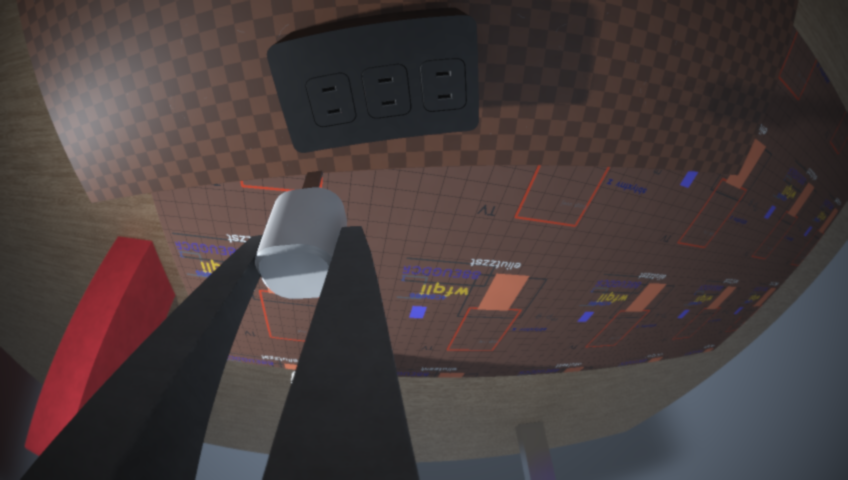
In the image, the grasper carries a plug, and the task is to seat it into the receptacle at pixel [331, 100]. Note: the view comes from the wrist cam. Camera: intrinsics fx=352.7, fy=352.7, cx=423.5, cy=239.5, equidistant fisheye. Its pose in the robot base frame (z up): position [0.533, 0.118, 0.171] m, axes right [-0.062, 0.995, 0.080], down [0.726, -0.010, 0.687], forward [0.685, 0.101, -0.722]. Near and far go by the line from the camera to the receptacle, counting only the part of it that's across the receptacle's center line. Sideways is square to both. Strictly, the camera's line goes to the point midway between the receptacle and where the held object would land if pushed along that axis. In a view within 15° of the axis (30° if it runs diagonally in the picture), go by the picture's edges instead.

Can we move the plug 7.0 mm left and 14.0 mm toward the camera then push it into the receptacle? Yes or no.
No. Roll the plug 3° counterclockwise, as seen from its rear end. Then make that move, and push it straight in.

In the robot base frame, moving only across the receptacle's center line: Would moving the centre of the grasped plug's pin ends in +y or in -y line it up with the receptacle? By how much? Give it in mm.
-y, 1.3 mm

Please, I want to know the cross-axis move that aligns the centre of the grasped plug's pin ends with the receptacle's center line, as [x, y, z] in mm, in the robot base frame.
[-15.6, -1.3, 0.0]

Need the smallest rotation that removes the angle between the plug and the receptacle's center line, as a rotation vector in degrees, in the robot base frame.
[0, 0, 0]

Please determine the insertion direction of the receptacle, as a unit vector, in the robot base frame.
[0.00, 0.00, -1.00]

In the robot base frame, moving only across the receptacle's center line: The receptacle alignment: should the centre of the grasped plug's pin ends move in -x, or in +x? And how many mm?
-x, 15.6 mm

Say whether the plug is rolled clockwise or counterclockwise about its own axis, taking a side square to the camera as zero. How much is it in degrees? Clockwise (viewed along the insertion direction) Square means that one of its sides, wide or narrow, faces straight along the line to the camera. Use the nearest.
Counterclockwise, 25°

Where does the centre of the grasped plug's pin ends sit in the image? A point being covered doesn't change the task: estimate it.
(318, 185)

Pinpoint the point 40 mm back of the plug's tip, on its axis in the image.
(301, 256)

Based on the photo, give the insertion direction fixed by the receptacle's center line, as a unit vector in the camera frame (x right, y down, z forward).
[-0.08, -0.69, 0.72]

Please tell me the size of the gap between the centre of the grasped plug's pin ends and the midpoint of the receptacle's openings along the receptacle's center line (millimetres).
55.3 mm

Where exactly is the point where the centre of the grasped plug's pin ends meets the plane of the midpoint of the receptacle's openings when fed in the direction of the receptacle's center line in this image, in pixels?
(335, 127)

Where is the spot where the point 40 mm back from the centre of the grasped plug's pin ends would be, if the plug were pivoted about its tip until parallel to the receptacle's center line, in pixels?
(301, 256)

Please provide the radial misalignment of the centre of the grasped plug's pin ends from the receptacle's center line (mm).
15.7 mm
